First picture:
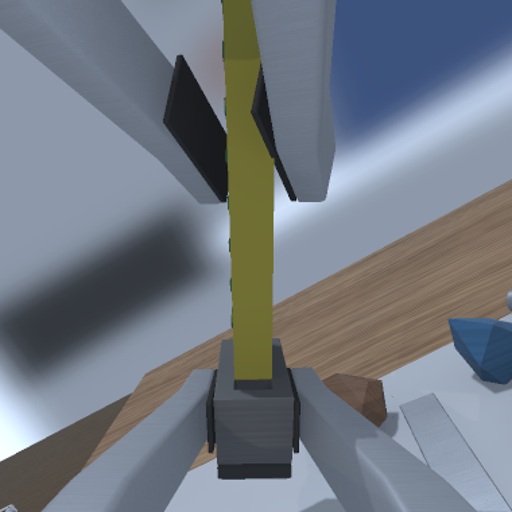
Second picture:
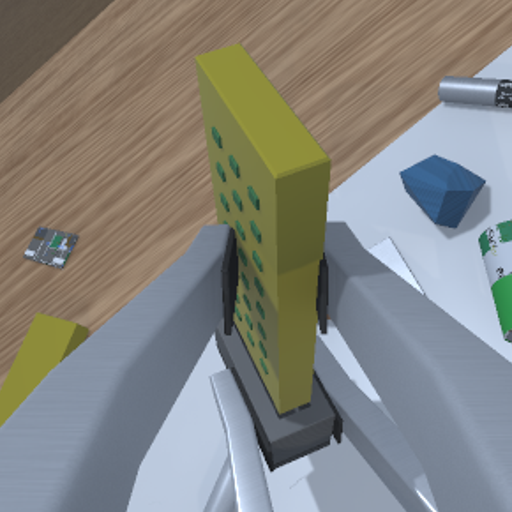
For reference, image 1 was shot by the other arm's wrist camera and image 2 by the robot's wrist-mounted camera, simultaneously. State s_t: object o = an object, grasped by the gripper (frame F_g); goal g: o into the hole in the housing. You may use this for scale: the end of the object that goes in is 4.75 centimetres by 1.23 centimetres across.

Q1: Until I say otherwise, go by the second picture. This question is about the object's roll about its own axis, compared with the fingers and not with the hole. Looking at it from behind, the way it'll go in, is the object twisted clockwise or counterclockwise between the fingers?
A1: counterclockwise
